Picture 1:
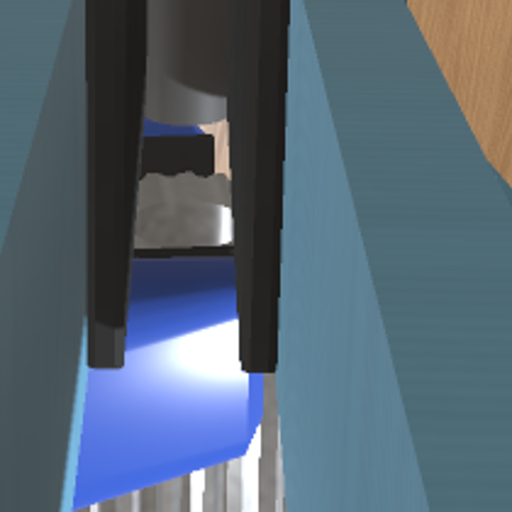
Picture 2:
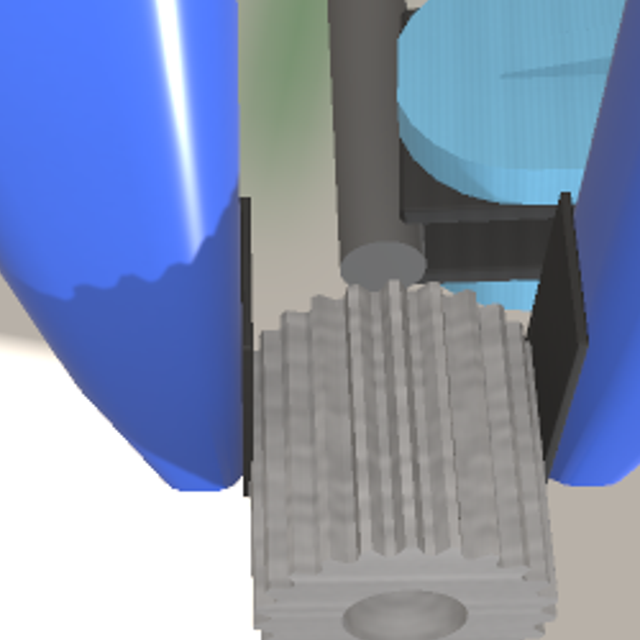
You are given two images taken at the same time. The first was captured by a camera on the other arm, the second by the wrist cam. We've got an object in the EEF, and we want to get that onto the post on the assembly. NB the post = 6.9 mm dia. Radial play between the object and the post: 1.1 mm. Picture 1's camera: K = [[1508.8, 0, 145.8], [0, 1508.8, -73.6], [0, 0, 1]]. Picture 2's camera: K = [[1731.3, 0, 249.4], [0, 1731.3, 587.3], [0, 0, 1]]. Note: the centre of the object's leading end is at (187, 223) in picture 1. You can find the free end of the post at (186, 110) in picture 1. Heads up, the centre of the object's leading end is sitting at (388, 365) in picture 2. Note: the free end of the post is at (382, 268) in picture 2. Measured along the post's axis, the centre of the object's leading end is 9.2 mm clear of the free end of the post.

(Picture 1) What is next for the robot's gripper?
It's lined up and straight, so push it straight on.
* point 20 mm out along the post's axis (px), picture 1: (184, 351)
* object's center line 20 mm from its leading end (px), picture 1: (185, 456)
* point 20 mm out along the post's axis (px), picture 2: (396, 485)
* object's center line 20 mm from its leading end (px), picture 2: (403, 596)
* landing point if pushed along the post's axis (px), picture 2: (382, 270)
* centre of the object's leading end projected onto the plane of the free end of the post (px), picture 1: (188, 110)
